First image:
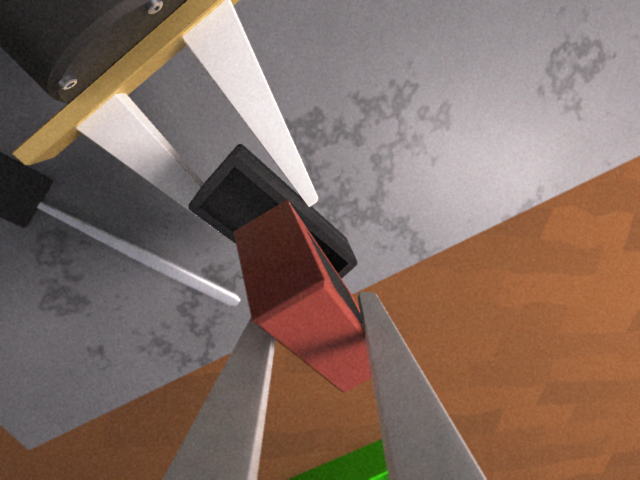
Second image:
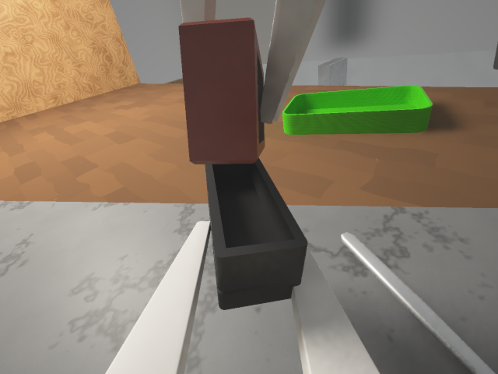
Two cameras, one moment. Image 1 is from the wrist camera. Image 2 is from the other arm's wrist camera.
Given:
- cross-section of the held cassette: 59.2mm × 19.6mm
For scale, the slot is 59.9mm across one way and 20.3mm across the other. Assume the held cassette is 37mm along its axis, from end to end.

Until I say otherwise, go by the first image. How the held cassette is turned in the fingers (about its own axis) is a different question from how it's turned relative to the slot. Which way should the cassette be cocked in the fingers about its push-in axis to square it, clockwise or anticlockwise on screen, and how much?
clockwise, 24°
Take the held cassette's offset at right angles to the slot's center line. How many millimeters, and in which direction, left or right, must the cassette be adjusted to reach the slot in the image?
7.4 mm, left
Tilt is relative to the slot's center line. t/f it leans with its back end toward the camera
false
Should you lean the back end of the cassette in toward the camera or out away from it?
toward
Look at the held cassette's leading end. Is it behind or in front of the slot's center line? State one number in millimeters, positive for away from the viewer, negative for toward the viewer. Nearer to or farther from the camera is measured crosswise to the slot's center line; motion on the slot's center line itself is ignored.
7.5
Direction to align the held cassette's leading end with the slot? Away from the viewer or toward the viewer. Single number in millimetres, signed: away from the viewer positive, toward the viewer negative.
-7.5
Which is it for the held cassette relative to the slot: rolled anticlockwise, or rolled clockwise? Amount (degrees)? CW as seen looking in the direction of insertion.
clockwise, 17°
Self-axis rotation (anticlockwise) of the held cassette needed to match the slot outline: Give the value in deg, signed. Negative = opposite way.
17
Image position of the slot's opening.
[279, 237]
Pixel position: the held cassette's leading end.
[301, 265]
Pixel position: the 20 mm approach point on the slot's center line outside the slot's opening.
[280, 262]
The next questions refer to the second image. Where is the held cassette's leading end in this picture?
[237, 154]
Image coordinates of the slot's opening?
[243, 190]
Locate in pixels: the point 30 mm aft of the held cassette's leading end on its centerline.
[234, 74]
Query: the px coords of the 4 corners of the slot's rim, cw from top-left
[211, 161], [252, 158], [295, 239], [225, 248]
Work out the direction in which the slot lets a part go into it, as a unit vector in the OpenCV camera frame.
[-0.01, 0.87, 0.50]
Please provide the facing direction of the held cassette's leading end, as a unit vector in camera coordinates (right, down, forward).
[0.03, 0.98, 0.22]
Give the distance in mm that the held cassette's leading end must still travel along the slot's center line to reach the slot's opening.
10.7 mm
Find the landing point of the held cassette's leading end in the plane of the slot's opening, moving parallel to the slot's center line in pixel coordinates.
[238, 178]
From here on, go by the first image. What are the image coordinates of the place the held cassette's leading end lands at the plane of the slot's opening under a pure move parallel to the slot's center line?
[299, 252]
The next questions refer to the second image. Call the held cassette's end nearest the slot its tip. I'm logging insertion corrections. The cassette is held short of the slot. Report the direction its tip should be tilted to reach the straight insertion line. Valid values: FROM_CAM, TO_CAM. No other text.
FROM_CAM
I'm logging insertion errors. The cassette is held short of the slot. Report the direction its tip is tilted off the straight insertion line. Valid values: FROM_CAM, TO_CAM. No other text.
TO_CAM
